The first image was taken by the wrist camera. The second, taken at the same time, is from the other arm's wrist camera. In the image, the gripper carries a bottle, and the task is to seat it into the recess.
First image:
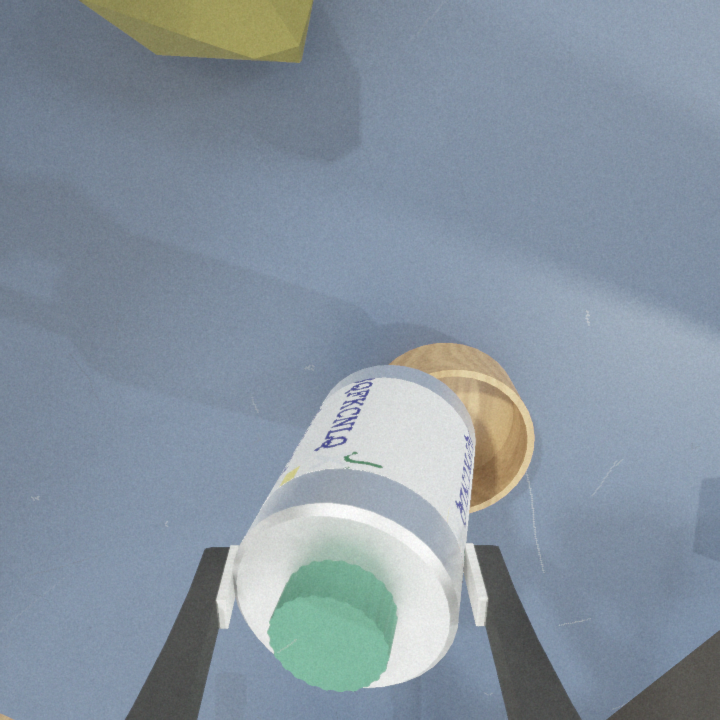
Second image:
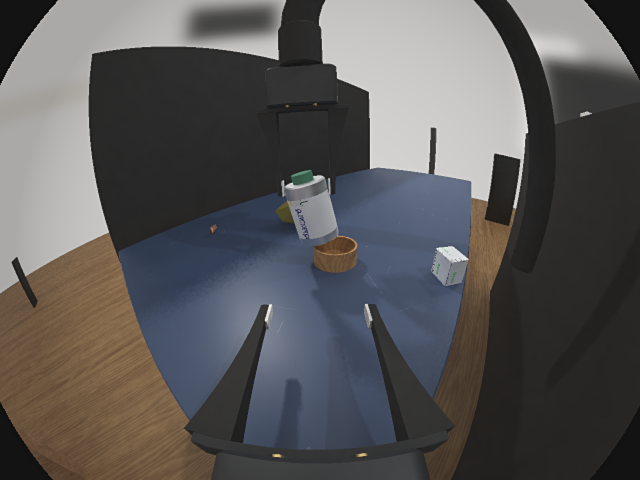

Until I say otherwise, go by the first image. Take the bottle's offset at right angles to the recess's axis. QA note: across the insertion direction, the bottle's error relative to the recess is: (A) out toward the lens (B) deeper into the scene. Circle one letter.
A
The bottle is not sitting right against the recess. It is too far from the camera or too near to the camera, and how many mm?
Too near to the camera, by 14.1 mm.
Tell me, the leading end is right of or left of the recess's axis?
left
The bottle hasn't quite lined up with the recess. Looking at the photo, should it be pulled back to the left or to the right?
It should be pulled back to the right.
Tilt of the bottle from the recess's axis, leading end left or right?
right
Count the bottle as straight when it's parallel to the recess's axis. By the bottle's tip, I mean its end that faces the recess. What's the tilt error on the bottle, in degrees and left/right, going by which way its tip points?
13° right
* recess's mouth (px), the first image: [450, 446]
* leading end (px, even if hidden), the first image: [395, 435]
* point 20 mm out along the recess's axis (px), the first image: [458, 475]
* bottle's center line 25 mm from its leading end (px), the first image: [383, 472]
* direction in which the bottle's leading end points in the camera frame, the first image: [0.21, -0.39, 0.90]
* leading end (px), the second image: [319, 237]
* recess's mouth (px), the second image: [335, 244]
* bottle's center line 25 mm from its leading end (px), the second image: [315, 221]
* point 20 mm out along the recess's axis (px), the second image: [335, 231]
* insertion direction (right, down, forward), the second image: [0.03, 0.90, 0.43]
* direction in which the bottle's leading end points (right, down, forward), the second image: [0.26, 0.86, 0.43]
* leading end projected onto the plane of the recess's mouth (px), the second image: [320, 242]
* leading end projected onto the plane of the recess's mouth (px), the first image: [394, 424]
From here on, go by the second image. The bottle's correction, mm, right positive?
21.9 mm
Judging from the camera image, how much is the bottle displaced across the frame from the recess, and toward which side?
21.9 mm toward the left
